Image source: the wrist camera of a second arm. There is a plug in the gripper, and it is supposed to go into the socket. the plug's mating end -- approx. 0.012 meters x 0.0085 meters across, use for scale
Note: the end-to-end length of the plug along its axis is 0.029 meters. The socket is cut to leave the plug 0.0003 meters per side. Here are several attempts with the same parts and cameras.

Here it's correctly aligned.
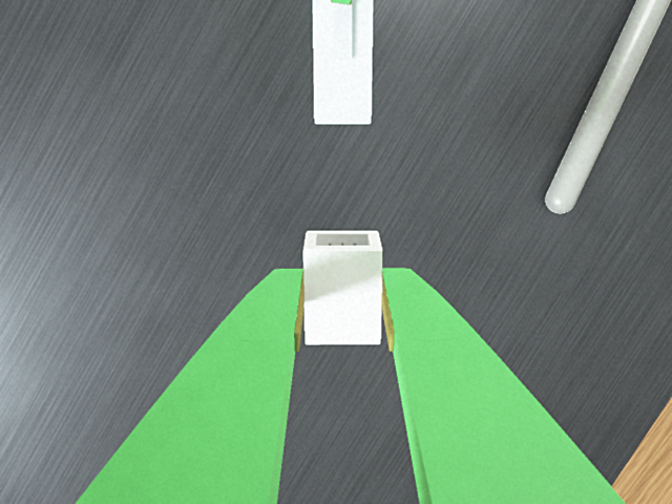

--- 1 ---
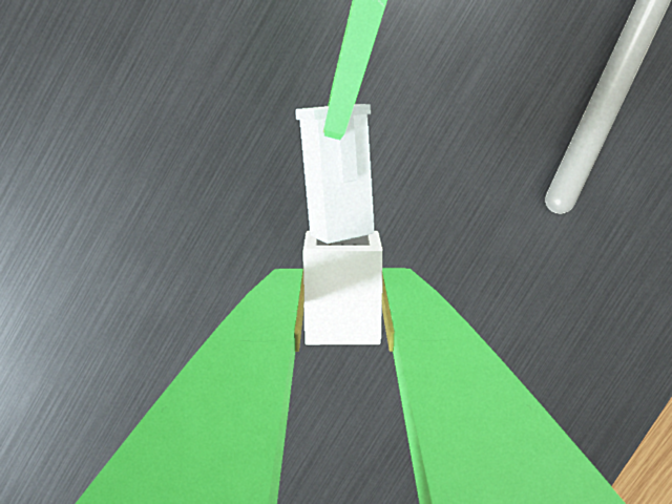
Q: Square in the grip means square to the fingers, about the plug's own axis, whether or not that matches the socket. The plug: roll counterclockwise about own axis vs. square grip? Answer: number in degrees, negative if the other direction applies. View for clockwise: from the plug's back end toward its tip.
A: 28
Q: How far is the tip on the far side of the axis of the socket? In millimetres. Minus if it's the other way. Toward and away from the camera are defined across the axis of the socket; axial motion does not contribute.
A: -3
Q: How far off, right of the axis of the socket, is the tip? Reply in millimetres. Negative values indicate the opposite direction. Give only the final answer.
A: 0
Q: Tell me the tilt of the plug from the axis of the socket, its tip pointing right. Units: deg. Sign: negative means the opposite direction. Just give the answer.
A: 4
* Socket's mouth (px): [342, 239]
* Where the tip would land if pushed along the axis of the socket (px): [342, 243]
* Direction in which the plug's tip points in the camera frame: [0.07, 0.96, 0.27]

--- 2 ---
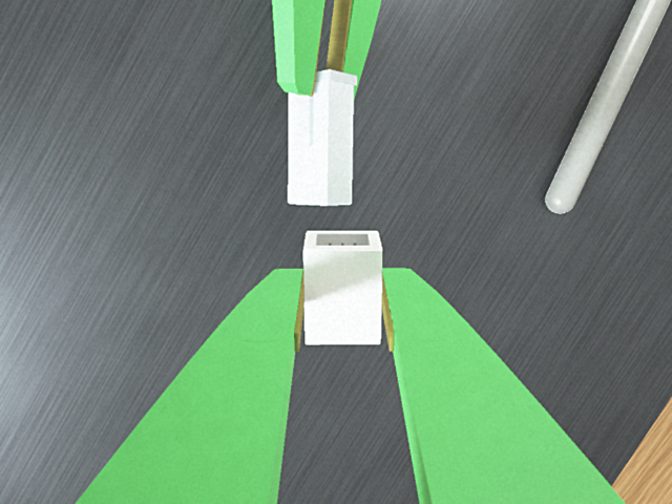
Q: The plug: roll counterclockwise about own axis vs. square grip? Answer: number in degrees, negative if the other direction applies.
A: -12
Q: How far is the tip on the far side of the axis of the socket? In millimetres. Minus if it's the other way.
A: 0
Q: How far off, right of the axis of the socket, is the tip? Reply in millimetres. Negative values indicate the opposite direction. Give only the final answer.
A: -5
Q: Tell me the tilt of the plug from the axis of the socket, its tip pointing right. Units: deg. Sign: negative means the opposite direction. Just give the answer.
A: -1
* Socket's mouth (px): [342, 239]
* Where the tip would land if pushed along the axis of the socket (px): [320, 240]
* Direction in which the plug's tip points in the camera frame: [-0.01, 0.99, 0.10]

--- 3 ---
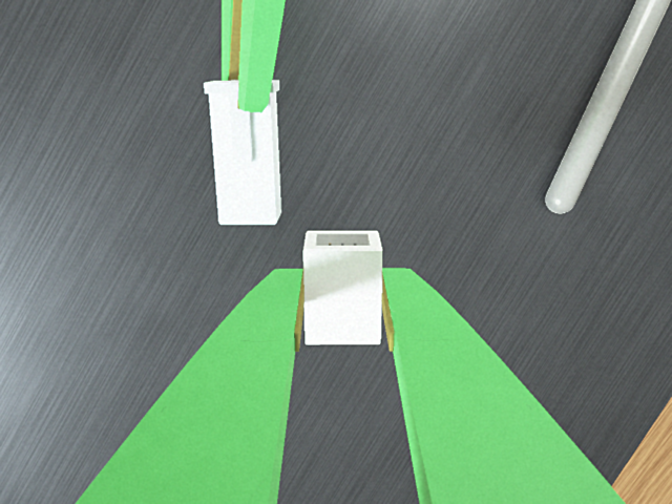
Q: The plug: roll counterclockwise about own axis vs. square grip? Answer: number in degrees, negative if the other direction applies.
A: -21
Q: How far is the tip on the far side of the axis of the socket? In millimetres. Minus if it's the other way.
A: -8
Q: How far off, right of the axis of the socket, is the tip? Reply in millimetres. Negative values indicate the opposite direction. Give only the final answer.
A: -20
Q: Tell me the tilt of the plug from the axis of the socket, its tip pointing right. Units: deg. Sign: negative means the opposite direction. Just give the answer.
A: 1
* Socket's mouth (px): [342, 239]
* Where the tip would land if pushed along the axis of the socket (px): [253, 252]
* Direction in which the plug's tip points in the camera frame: [0.01, 0.95, 0.32]

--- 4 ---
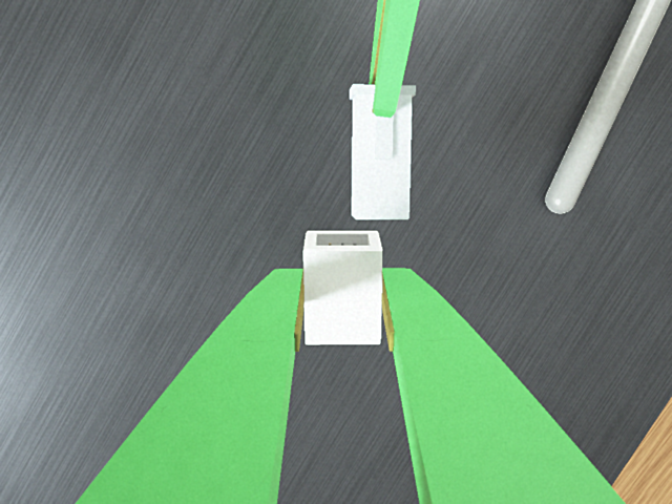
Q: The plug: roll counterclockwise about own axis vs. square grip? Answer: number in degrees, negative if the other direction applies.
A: 3
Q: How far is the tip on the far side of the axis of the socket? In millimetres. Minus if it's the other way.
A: -3
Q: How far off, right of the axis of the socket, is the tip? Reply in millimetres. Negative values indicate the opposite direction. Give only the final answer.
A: 9
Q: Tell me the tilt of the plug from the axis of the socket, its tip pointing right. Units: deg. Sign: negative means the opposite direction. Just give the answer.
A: 0
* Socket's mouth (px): [342, 239]
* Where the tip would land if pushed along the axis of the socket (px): [379, 243]
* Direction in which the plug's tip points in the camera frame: [-0.01, 0.99, 0.13]

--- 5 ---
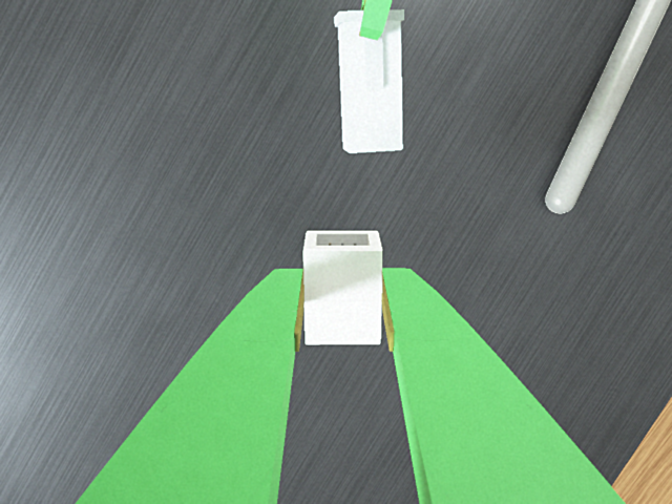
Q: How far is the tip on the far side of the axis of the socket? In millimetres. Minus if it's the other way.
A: 1
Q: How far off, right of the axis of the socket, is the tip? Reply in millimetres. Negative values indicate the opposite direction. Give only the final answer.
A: 7
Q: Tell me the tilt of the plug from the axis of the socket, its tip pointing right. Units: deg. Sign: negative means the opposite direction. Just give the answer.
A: 2
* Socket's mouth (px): [342, 239]
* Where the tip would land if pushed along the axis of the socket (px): [370, 238]
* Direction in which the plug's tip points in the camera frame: [0.04, 0.97, 0.25]

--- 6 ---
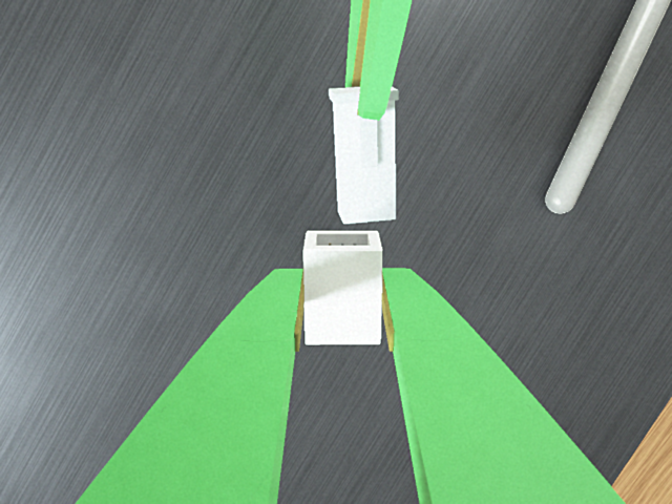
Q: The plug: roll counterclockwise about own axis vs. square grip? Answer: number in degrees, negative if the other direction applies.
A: 0
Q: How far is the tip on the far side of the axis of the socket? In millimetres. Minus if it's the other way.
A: 0
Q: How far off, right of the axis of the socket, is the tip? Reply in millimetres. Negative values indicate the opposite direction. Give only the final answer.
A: 6
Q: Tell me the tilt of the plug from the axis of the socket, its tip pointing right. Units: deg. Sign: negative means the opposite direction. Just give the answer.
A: 2
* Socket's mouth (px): [342, 239]
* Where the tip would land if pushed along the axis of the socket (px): [365, 239]
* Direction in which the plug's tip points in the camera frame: [0.04, 0.93, 0.38]
